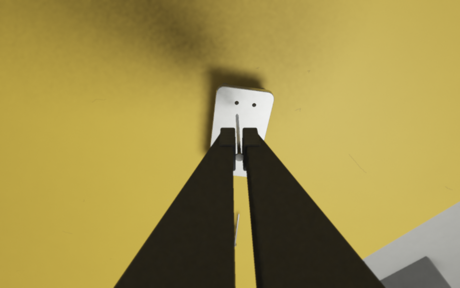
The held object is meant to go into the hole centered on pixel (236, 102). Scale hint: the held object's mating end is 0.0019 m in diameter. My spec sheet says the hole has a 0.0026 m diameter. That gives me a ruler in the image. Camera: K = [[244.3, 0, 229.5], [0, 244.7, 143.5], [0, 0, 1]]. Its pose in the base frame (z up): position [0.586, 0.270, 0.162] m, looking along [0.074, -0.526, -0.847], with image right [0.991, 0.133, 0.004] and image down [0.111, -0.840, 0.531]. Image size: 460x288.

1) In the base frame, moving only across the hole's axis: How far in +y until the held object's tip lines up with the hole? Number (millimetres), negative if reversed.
4
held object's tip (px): (237, 113)
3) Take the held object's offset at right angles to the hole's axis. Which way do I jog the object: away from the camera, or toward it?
toward
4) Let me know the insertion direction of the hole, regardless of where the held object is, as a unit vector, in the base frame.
[0.00, 0.00, -1.00]
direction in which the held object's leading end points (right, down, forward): [0.00, -0.53, 0.85]
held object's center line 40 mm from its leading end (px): (239, 148)
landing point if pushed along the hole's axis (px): (236, 109)
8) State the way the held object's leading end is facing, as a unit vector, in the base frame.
[0.00, 0.00, -1.00]
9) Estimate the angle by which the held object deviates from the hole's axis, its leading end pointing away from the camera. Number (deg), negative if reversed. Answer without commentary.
-0.2
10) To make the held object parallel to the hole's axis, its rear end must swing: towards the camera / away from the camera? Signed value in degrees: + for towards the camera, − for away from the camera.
0.2
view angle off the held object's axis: 25.2°
